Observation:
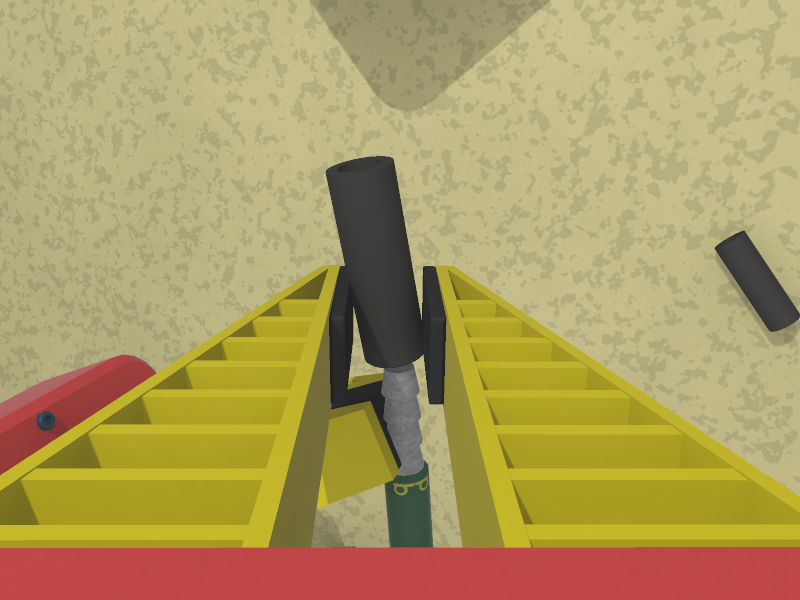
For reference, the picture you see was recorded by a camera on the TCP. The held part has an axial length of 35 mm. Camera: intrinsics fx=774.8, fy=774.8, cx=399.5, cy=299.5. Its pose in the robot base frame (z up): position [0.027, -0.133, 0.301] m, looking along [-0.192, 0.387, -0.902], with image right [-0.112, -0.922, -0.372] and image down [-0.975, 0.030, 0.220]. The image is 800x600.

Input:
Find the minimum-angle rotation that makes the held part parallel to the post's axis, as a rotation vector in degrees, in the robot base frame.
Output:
[1, 5, -5]
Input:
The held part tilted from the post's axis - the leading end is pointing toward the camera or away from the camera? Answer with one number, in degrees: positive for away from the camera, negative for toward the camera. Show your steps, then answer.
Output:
If it were straight, the held part would be seen about 66° from end-on
It's seen about 63° from end-on
Its back end leans 66 - 63 = 3° toward the camera, so its leading end points away from the camera
Final answer: 3
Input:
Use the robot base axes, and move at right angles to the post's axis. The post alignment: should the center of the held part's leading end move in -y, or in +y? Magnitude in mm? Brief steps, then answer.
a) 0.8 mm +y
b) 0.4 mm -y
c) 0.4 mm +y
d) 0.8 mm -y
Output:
Move right ≈ 0.4 mm, along [-0.05, -0.92, -0.39]
Move away from the camera ≈ -1.2 mm, along [0.16, 0.38, -0.91]
y: 0.4 × -0.92 + -1.2 × 0.38 = -0.8 mm
Final answer: d
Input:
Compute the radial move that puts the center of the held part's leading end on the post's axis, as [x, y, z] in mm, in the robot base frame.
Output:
[-0.2, -0.9, 0.9]
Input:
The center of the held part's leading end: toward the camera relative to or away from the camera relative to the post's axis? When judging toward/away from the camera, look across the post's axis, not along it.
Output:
away
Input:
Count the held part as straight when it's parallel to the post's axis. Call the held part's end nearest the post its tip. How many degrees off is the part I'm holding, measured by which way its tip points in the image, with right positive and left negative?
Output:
6°
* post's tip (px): (398, 366)
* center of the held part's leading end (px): (395, 353)
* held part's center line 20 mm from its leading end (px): (376, 252)
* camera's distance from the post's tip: 14.2 cm
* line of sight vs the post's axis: 65°
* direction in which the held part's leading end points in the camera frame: [0.17, 0.91, 0.39]
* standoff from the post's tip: 2.1 mm
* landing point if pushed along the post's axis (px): (396, 363)
